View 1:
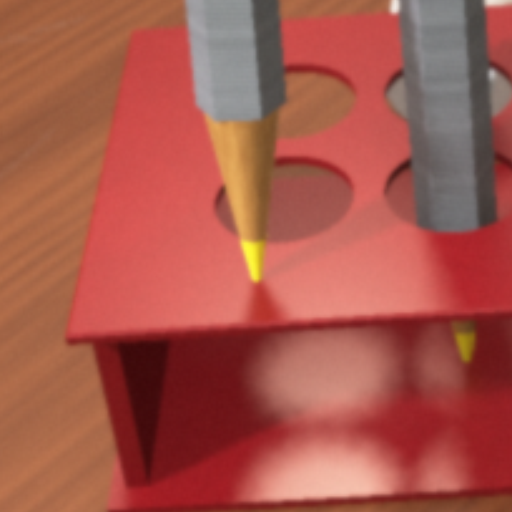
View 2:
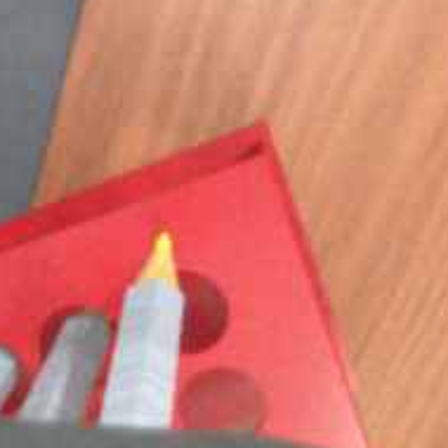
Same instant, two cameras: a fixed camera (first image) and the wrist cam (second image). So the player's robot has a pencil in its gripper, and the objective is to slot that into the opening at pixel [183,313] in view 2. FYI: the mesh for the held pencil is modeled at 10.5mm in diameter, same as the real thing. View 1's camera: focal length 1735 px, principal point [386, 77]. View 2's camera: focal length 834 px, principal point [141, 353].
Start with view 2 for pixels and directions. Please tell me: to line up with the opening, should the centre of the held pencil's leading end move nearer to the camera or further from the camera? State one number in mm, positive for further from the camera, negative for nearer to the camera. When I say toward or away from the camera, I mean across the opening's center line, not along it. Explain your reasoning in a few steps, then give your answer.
View 2: leading end at [164, 237], opening at [183, 313]
View 1: leading end at [257, 278], opening at [284, 198]
Let g be the gap along the axis, d the offset away from view 2's camera, and s the offset to the right in view 2
s ≈ -7.1 mm
In view 2 it looks -13.2 mm out along the axis: 0.41 g + 0.91 d + 0.05 s = -13.2
In view 1 it looks -9.1 mm out along the axis: 0.79 g + 0.44 d + 0.42 s = -9.1
Solving: g = 0.2 mm, d = -14.2 mm
Final answer: 14.2

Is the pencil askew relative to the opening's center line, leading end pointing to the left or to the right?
Left

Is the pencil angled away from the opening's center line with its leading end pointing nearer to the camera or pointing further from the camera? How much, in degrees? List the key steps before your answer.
If it were straight, the pencil would be seen about 20° from end-on
It's seen about 28° from end-on
Its rear end leans 28 - 20 = 8° further from the camera, so its leading end points nearer to the camera
Final answer: 8° nearer
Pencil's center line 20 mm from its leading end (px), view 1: [244, 130]
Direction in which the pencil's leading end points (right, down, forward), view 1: [0.05, 0.91, 0.42]
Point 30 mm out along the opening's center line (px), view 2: [167, 387]
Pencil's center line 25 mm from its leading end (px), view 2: [153, 309]
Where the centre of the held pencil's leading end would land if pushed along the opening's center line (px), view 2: [164, 236]
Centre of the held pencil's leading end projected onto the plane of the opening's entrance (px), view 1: [257, 280]
